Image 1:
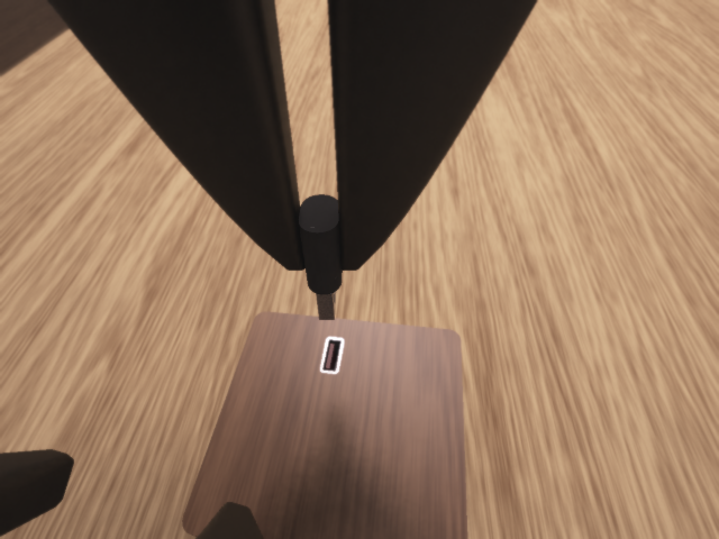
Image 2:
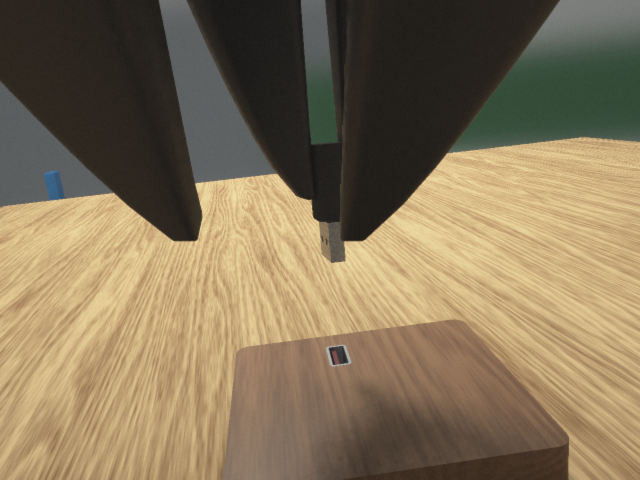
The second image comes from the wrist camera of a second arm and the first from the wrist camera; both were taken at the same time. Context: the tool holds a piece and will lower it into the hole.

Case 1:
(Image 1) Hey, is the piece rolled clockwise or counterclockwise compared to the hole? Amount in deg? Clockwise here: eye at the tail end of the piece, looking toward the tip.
Counterclockwise, 8 degrees
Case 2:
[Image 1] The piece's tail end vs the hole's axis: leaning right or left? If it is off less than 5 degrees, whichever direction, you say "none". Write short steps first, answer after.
Tip at (327, 303)
30 mm back along its center line: (320, 225)
If it were straight, that would be at (316, 229)
The difference has a component of 4.8 px right
At about 4.26 px/mm, that's 4.8 / 4.26 = 1.1 mm
Its tail end leans asin(1.1 / 30) = 2° that way, so its tip points left
=> none
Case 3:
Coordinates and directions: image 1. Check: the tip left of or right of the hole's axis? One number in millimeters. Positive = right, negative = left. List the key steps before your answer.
Tip at (327, 303), hole at (332, 354)
Gap along the axis ≈ 31.7 mm
Pushed straight in, it lands at (335, 355)
Its miss has a component of 3.4 px right
Scale that way ≈ 2.84 px/mm
Offset = 3.4 / 2.84 = 1.2 mm
=> 1.2
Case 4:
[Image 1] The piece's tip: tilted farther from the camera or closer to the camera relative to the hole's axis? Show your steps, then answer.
If it were straight, the piece would be seen about 36° from end-on
It's seen about 39° from end-on
Its tail end leans 39 - 36 = 3° farther from the camera, so its tip points closer to the camera
=> Closer
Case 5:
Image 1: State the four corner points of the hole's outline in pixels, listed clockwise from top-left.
(328, 338), (341, 340), (336, 371), (322, 370)
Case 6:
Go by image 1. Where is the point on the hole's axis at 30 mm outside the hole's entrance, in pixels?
(324, 306)
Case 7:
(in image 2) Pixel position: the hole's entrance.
(338, 355)
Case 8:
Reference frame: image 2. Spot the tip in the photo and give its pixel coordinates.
(333, 258)
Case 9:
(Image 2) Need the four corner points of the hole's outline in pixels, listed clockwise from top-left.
(328, 347), (343, 345), (348, 363), (333, 365)
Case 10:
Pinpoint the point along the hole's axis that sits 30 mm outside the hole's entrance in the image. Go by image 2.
(329, 263)
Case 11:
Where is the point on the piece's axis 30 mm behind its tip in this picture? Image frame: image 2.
(325, 156)
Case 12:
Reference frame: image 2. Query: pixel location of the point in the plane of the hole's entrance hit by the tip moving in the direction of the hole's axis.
(342, 354)
